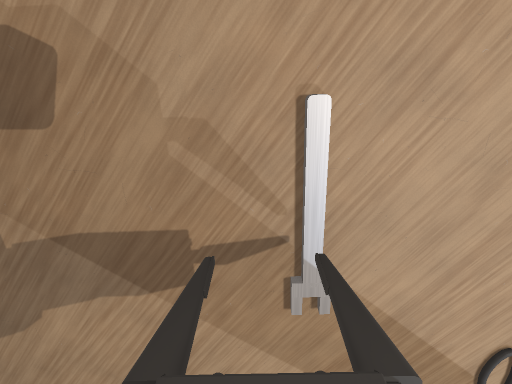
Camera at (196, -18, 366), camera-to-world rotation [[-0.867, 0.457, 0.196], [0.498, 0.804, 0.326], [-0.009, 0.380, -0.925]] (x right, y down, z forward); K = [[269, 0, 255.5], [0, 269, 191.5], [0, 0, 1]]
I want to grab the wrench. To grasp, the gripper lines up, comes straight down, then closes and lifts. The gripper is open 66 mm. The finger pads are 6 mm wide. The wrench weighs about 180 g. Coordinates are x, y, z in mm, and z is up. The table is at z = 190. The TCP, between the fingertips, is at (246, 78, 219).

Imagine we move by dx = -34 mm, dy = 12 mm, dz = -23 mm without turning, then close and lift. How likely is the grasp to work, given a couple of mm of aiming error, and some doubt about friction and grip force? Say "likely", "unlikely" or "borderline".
likely

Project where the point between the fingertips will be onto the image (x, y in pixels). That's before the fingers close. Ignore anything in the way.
(313, 231)

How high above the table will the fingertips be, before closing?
6 mm

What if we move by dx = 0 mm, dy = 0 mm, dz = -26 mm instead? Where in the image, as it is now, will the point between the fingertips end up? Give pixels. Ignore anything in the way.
(263, 236)

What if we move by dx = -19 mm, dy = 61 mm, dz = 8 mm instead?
(331, 317)
